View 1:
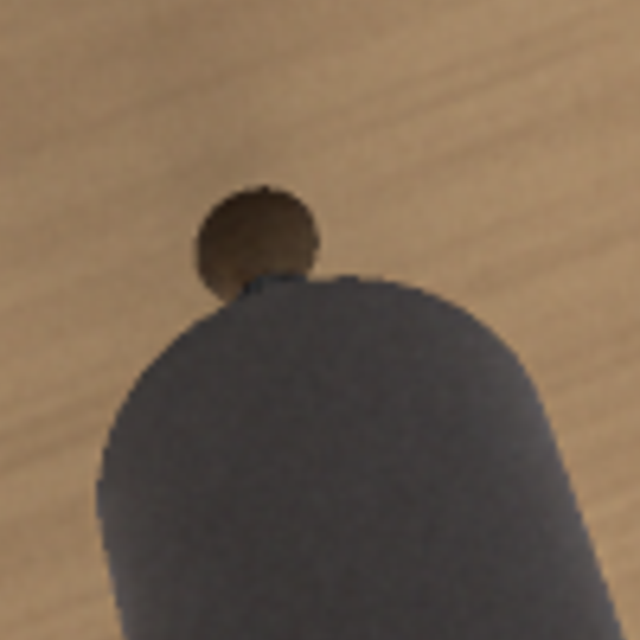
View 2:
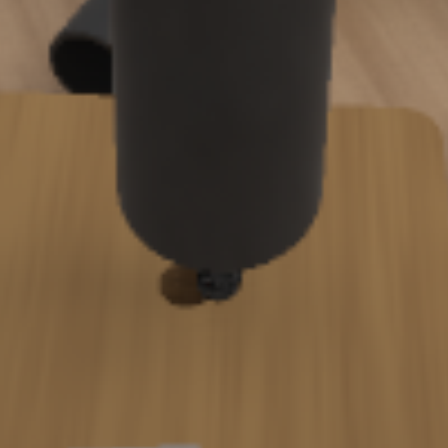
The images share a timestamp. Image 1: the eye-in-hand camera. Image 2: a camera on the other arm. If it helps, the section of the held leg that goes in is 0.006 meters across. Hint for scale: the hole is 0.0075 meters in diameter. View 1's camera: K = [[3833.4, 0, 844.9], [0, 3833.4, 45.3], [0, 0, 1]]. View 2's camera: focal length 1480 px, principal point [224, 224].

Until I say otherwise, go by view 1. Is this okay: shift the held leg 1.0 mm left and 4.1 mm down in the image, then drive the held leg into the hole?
Not yet. That move goes the wrong way. Swing the held leg's tail end 10° right, pivoting on its tip. Move the held leg 1.0 mm left and 4.1 mm up in the image. Then push it straight in.
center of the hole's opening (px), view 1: [256, 247]
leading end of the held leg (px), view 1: [279, 314]
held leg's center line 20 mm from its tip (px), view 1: [321, 460]
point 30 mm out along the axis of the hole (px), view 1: [415, 441]
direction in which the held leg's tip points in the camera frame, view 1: [-0.25, -0.33, 0.91]
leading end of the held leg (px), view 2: [218, 282]
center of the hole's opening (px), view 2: [186, 284]
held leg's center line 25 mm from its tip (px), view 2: [220, 176]
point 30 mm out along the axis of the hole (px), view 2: [188, 120]
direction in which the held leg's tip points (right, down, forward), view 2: [-0.01, 0.53, 0.85]
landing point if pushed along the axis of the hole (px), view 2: [218, 285]
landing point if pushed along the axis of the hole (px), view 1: [276, 311]
